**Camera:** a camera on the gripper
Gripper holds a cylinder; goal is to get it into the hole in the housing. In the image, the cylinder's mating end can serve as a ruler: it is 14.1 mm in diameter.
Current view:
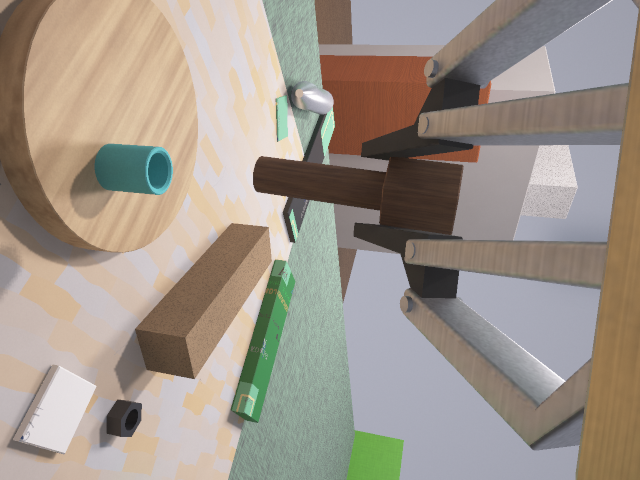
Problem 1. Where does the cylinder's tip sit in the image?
(260, 174)
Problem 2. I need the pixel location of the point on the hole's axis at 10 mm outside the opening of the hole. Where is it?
(182, 172)
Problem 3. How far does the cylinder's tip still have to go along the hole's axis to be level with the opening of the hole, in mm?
40 mm
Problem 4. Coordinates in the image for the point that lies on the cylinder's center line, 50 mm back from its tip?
(388, 192)
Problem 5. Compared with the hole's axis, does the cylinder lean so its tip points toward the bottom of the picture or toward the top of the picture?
up
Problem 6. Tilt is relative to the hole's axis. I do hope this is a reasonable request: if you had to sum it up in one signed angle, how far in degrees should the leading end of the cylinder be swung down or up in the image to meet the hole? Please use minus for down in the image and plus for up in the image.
-3°
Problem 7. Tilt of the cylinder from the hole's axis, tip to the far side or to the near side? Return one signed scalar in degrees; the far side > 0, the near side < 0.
1
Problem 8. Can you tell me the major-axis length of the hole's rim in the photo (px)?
36 px
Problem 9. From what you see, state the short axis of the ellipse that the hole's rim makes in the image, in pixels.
21 px
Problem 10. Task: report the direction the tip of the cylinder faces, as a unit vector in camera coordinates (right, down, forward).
[-0.96, -0.16, 0.24]
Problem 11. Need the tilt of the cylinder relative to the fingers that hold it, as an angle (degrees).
56°
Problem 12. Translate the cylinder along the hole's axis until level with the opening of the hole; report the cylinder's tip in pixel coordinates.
(167, 167)
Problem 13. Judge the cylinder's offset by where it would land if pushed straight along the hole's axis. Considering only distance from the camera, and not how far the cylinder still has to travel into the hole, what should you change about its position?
Move it closer to the camera
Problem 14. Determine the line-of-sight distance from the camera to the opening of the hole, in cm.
19.7 cm
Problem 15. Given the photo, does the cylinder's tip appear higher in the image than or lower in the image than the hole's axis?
higher
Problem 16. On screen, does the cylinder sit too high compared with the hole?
Yes
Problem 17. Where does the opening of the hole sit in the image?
(160, 171)
